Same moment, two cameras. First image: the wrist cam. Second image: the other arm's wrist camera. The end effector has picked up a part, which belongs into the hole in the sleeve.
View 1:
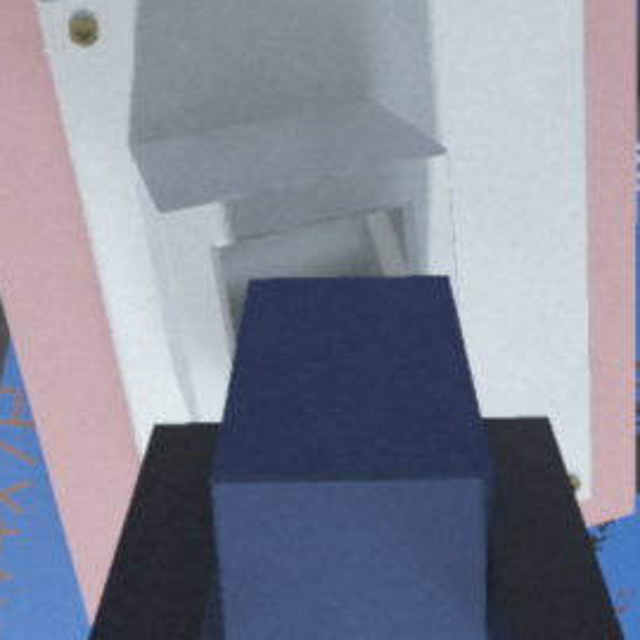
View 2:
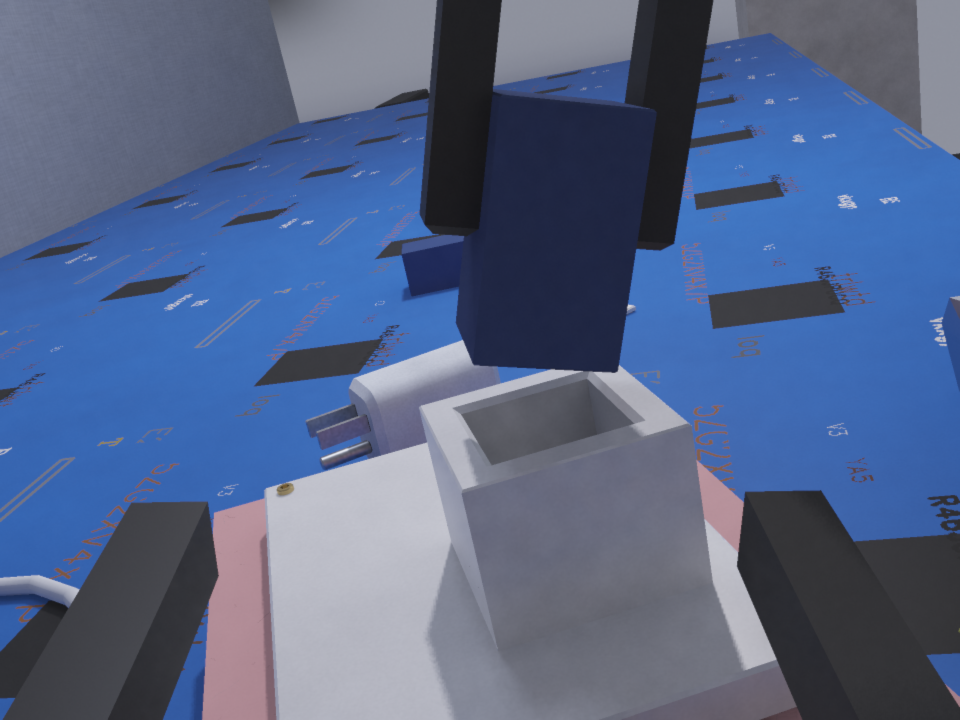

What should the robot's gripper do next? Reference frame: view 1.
Tilt the part's tail end 17° right, pivoting on its tip. Twist it 5° counterclockwise, as seen from its tail end. Shift the part 1.2 mm up in the image. Then slide it straight in.

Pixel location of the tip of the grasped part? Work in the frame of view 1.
[350, 363]

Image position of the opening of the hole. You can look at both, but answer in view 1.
[326, 315]

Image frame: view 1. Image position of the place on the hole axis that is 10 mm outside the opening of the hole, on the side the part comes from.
[348, 346]

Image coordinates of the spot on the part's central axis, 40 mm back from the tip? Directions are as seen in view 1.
[354, 569]

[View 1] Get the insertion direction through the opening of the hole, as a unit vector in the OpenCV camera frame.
[-0.31, -0.37, 0.88]

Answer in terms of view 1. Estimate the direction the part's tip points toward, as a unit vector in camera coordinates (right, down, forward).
[-0.01, -0.40, 0.92]

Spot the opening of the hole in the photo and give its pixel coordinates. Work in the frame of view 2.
[542, 413]

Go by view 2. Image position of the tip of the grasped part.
[532, 347]

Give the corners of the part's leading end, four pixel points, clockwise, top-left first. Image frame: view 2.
[455, 324], [582, 332], [617, 373], [472, 366]

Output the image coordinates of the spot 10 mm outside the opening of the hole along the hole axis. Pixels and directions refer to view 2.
[533, 362]

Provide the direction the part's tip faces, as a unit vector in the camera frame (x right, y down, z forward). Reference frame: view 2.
[-0.10, 0.95, 0.30]

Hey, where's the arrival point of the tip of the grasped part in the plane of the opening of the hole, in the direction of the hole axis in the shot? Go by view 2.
[544, 410]

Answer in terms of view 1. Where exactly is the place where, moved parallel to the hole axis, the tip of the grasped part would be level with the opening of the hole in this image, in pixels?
[323, 323]
